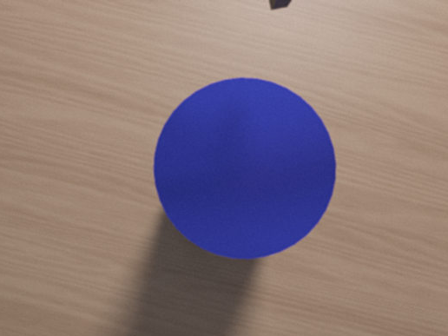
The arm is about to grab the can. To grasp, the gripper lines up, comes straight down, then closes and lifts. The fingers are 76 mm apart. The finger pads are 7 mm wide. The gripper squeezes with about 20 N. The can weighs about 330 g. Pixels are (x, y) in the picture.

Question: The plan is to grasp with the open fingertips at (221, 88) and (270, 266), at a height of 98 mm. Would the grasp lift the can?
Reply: Yes
